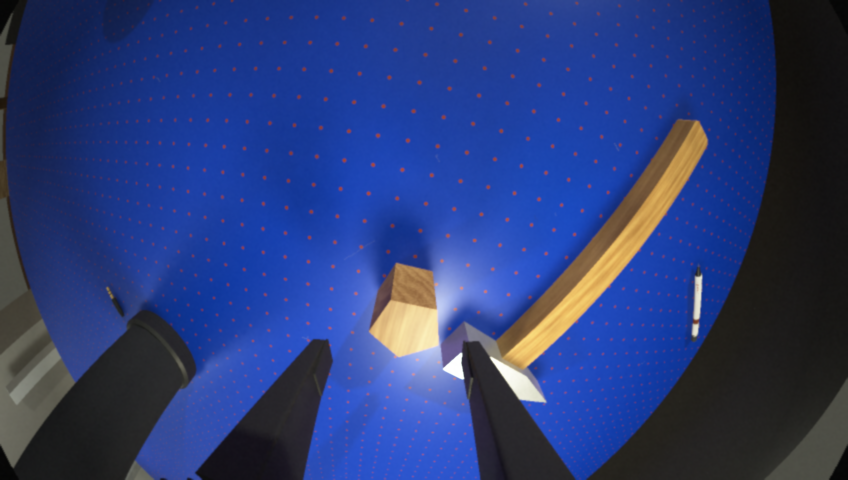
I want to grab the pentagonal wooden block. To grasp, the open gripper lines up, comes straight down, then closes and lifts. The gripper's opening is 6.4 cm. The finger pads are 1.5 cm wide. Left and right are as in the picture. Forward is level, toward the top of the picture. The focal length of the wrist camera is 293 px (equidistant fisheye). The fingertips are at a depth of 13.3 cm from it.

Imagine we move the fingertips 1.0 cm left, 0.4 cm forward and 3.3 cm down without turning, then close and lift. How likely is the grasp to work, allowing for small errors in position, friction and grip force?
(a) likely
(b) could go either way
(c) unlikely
b
